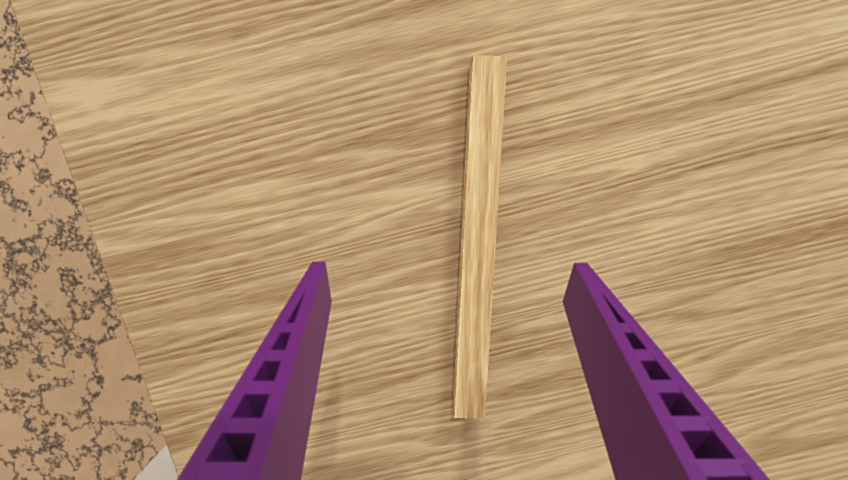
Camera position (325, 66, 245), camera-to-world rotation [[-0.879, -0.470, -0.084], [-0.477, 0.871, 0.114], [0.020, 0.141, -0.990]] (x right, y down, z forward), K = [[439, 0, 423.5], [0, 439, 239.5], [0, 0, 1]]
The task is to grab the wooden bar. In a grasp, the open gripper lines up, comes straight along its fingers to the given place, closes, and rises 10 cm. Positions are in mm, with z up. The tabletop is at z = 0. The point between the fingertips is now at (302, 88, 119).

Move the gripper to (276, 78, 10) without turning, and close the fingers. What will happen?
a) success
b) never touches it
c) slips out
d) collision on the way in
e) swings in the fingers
a
